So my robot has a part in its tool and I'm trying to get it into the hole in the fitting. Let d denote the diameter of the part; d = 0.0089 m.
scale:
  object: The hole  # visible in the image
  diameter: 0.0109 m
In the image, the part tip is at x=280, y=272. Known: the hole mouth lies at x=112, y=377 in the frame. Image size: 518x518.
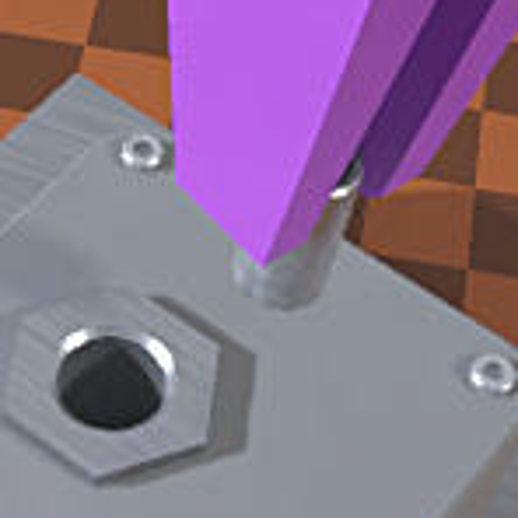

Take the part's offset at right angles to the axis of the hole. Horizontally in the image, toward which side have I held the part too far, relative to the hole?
The right.
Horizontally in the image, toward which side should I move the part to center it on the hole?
The left.
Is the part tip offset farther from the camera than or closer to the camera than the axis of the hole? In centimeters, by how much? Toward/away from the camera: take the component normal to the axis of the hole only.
0.6 cm farther
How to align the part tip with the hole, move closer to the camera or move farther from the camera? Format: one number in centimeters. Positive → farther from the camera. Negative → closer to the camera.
-0.6
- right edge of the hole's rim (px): x=167, y=387
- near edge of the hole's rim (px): x=103, y=424
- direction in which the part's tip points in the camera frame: [-0.07, 0.55, 0.83]
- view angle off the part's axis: 40°
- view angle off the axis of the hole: 34°
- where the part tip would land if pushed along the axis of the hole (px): x=262, y=350
